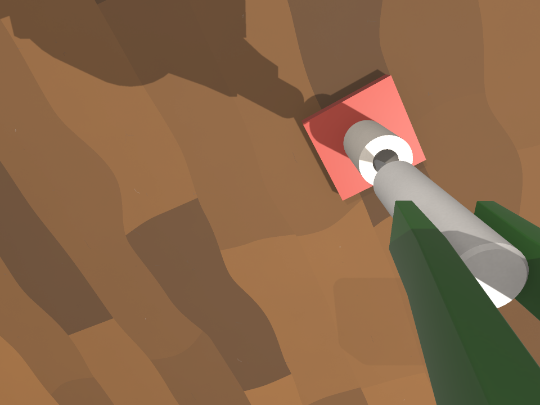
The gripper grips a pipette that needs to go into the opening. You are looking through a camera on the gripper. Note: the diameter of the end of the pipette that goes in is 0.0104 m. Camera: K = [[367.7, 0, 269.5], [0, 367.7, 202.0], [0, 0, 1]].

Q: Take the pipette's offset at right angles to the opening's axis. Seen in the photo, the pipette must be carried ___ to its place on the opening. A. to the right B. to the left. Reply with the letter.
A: A
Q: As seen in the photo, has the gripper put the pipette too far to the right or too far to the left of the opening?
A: It has put it too far to the left.
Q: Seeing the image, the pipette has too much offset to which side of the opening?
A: The left
